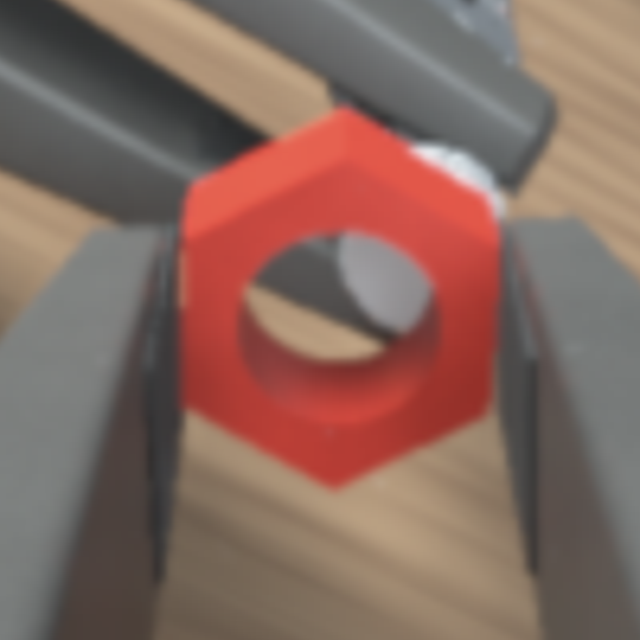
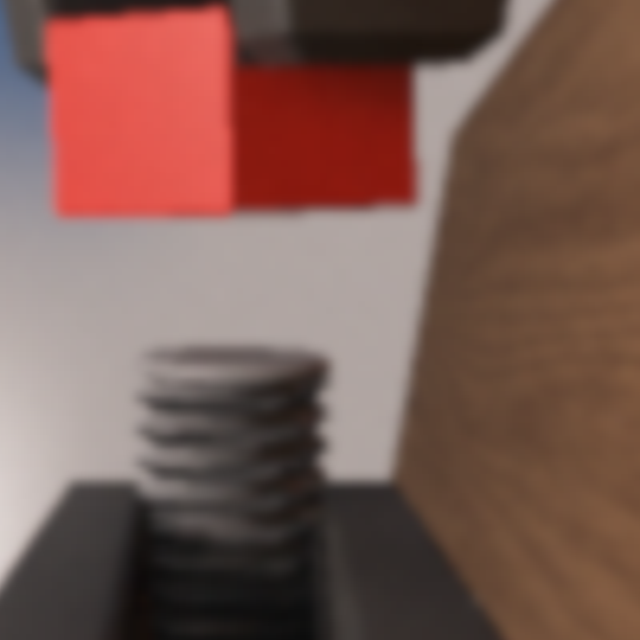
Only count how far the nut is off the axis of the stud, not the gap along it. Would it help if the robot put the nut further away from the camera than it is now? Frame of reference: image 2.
Yes
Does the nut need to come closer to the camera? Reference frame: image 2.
No.
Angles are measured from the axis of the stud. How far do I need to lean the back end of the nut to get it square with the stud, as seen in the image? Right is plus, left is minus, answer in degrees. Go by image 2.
2°
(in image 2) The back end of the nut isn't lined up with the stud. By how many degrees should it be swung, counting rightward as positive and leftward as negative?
+2°
